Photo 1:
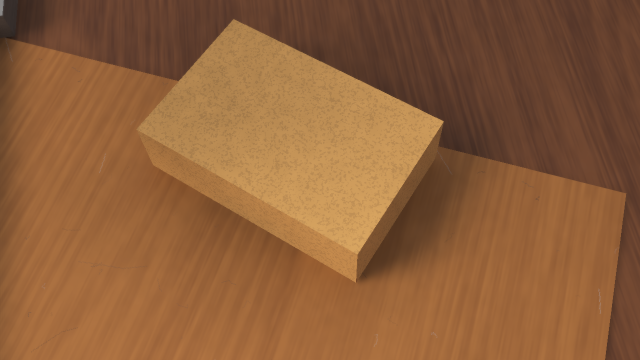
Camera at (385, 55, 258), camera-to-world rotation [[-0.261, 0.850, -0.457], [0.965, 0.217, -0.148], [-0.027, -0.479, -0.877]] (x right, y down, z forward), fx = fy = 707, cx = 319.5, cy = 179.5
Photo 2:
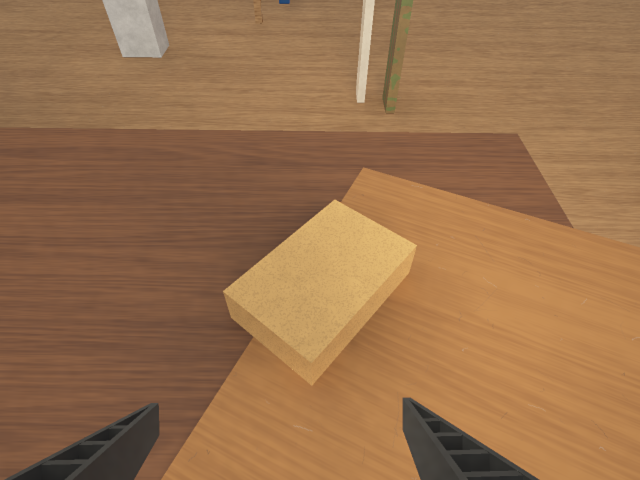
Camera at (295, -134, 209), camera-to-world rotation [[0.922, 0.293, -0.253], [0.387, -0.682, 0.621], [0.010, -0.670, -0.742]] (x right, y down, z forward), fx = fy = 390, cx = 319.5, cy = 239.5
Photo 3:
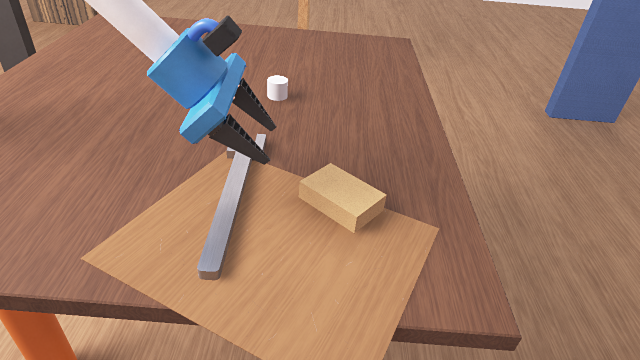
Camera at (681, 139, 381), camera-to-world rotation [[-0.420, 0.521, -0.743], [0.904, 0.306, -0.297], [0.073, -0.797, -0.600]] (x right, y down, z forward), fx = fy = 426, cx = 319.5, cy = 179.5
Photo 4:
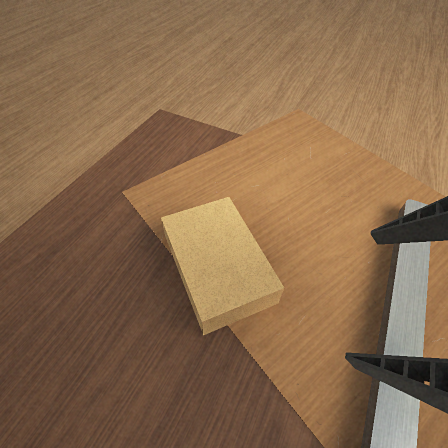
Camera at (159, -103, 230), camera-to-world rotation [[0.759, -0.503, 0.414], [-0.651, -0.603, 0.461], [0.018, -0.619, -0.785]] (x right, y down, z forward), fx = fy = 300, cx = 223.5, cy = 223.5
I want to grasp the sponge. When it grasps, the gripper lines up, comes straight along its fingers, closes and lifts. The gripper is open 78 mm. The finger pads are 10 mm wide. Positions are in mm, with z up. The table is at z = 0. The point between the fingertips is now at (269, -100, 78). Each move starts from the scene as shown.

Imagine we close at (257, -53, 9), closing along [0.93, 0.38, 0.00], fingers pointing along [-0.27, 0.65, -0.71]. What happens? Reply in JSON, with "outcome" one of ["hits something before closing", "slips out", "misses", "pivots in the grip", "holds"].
{"outcome": "slips out"}

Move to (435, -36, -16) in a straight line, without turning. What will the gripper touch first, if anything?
The table

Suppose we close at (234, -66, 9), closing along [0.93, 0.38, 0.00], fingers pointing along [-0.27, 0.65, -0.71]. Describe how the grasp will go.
A finger catches its edge, and pushes it aside.

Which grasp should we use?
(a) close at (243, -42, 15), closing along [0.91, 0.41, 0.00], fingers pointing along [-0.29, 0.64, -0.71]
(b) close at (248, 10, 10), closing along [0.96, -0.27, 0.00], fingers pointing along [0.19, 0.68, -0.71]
(b)

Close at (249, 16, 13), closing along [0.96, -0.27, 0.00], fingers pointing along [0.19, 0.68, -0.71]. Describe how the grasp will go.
It's held firmly, and lifts cleanly.

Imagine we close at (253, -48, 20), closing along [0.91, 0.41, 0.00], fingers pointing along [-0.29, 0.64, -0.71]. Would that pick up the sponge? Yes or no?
No

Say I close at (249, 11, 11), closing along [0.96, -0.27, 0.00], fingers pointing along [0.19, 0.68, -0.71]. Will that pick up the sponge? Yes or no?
Yes

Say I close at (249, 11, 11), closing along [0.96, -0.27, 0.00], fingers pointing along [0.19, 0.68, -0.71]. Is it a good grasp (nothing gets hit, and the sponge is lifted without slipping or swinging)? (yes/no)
yes

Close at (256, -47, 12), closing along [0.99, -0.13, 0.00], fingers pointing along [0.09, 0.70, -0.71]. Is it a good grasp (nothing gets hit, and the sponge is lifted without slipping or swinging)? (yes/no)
no

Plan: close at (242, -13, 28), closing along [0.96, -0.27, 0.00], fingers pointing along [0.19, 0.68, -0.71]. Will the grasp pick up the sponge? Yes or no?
Yes

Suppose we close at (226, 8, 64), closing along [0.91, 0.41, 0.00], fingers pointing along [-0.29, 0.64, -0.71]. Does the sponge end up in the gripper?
No.

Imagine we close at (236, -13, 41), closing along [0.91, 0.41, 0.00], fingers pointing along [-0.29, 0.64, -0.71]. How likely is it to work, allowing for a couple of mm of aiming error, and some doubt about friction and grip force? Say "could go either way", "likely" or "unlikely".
unlikely

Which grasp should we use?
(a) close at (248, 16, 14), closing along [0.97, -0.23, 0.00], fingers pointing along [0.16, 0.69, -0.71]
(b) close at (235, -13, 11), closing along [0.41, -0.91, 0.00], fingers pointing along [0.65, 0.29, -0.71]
(a)
